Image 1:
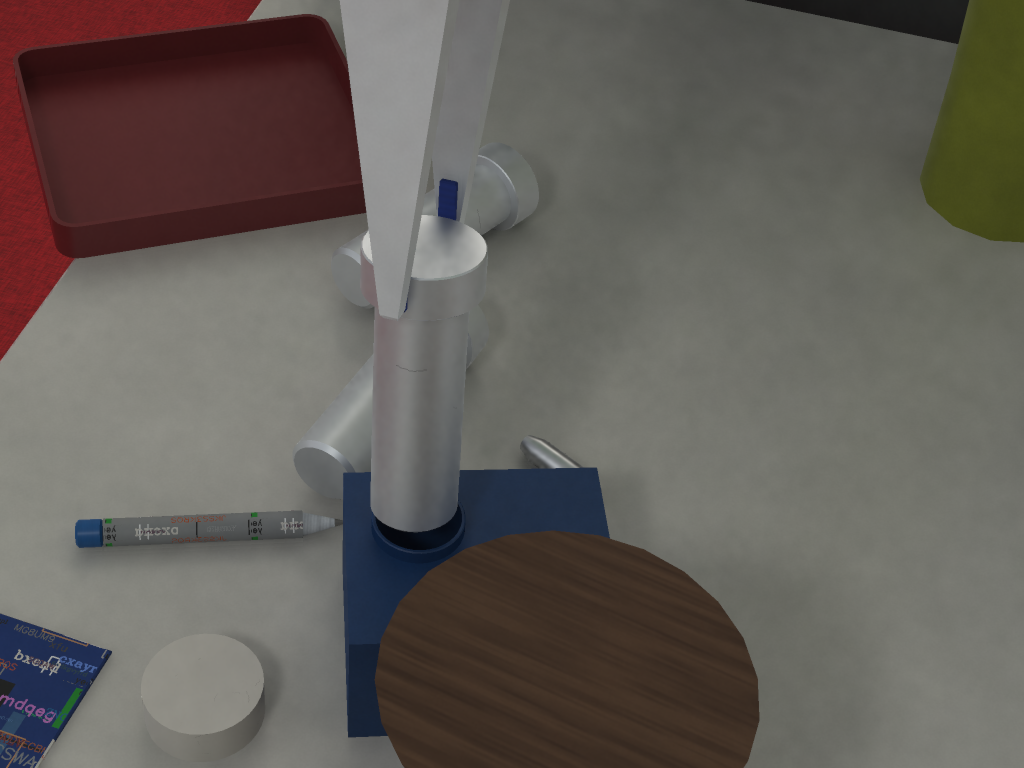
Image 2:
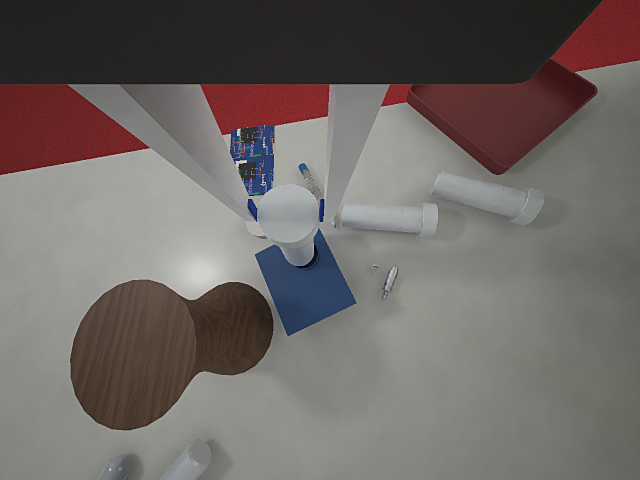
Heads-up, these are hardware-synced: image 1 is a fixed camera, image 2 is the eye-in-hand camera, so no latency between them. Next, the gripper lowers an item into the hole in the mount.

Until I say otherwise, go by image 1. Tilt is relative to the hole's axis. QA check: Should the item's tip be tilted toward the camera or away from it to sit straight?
The tip should be tilted 9° away from the camera.
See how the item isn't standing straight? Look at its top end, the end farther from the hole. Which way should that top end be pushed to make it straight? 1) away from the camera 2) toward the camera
2
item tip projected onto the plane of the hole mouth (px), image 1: (413, 521)
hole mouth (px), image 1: (418, 516)
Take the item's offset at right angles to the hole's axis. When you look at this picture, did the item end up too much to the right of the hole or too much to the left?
left
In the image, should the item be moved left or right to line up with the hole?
Right
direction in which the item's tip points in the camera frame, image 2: [0.00, 0.27, 0.96]
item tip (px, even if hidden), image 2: (299, 251)
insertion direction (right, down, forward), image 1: [-0.08, 0.71, 0.70]
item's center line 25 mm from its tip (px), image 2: (297, 245)
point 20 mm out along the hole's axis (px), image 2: (299, 250)
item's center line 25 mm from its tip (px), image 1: (416, 450)
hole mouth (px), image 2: (303, 254)
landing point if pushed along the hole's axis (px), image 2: (300, 253)
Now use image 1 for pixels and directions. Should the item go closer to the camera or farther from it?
Farther
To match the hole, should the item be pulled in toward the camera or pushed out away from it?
Pushed out
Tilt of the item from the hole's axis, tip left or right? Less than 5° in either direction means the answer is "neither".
neither
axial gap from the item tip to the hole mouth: 7 mm
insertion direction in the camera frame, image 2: [0.15, 0.21, 0.97]
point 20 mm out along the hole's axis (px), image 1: (421, 478)
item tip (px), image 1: (413, 507)
